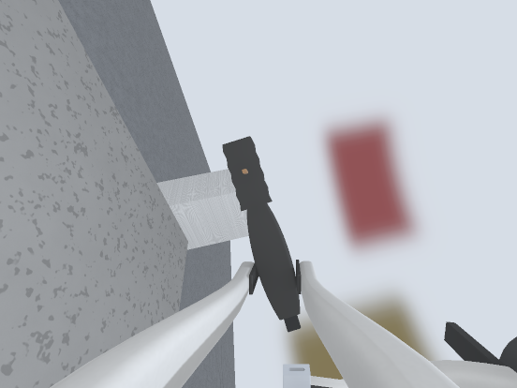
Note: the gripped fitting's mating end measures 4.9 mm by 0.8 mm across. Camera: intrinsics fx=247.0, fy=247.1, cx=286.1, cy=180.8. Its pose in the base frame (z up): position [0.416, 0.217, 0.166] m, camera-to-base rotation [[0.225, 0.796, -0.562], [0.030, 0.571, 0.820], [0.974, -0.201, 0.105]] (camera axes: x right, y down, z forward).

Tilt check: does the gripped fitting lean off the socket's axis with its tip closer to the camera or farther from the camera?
Closer
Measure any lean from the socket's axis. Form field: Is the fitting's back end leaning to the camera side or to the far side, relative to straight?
The back end leans 3° to the far side.
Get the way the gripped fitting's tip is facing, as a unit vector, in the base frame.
[0.86, 0.50, 0.09]
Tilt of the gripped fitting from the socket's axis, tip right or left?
Right
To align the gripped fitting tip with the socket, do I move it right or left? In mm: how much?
Right, 1 mm
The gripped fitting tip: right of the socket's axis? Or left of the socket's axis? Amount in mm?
Left, 1 mm
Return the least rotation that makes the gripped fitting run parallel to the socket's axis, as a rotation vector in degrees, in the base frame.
[-9, 14, 5]
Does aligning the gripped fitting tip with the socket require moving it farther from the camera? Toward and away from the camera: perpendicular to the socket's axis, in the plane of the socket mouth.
No
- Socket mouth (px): [296, 369]
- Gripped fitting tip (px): [294, 329]
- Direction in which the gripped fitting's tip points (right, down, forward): [0.30, 0.95, -0.07]
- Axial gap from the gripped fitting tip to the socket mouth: 13 mm
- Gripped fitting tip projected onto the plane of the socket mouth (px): [294, 366]
